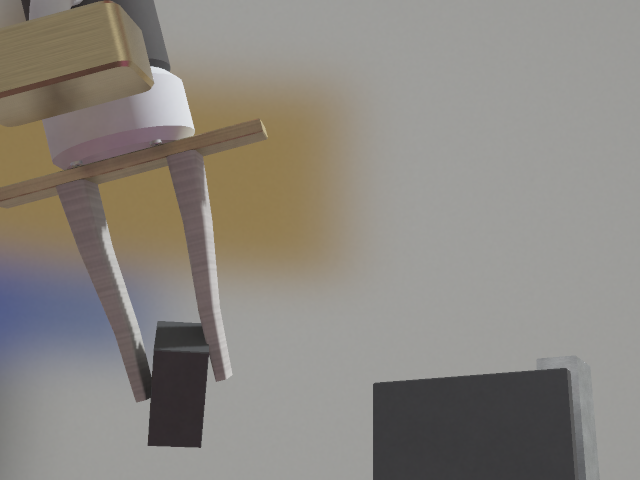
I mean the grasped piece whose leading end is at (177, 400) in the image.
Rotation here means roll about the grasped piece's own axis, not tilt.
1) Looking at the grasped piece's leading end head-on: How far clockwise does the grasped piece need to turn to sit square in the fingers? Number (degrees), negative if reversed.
-21.1

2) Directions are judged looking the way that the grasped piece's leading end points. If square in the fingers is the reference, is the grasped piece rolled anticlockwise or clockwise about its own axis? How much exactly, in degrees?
21.1 degrees anticlockwise

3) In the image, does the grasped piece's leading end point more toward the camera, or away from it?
Toward
